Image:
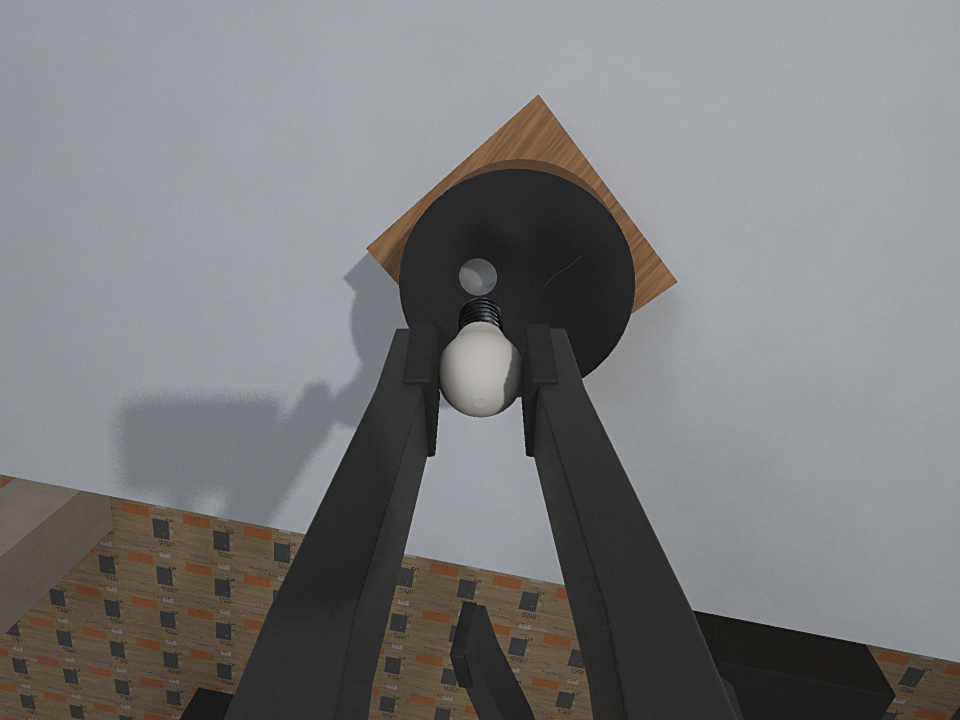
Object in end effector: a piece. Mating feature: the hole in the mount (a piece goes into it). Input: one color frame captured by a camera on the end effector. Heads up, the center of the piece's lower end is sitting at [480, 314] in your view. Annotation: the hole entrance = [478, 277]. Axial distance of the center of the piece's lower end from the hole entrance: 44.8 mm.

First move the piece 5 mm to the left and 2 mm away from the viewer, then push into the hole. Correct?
No. Tilt the piece's rear end 10 degrees to the left and 12 degrees toward the viewer, pivoting on its leading end. Then make that move, and guide it straight in.

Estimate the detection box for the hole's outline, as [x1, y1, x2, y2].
[459, 258, 497, 295]

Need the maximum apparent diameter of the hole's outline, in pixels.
38

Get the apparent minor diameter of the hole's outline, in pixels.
37

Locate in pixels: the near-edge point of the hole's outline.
[484, 259]

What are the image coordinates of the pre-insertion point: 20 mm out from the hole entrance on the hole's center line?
[472, 292]

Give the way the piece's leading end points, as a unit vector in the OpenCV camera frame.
[0.00, -0.61, 0.79]

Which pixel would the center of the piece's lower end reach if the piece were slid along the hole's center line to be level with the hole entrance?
[492, 277]

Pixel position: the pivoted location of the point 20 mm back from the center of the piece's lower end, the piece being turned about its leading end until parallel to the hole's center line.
[473, 337]
